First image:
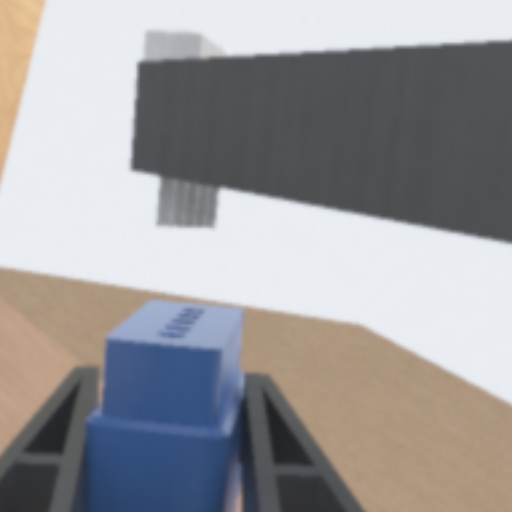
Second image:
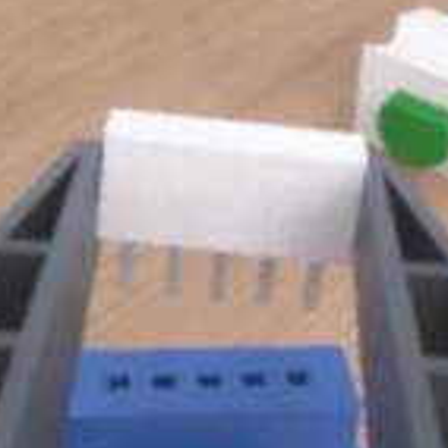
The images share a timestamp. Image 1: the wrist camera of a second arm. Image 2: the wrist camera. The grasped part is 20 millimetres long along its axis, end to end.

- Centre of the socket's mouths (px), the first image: (182, 321)
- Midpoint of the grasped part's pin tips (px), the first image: (188, 227)
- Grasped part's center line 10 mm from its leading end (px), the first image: (196, 139)
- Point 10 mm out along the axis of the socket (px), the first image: (189, 236)
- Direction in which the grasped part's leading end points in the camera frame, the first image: [-0.09, 0.98, 0.16]
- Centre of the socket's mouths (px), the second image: (209, 378)
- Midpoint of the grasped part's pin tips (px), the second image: (216, 296)
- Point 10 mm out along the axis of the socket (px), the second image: (213, 305)
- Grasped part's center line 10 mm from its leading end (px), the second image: (226, 217)
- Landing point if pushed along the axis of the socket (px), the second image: (212, 377)
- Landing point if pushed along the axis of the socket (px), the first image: (180, 321)
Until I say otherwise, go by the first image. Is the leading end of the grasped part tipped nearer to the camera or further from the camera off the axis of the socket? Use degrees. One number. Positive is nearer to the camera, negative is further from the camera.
+3
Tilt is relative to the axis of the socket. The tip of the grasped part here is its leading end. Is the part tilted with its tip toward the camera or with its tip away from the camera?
It's tilted 3° with its tip toward the camera.
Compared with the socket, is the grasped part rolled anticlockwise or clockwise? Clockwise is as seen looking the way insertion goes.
Clockwise
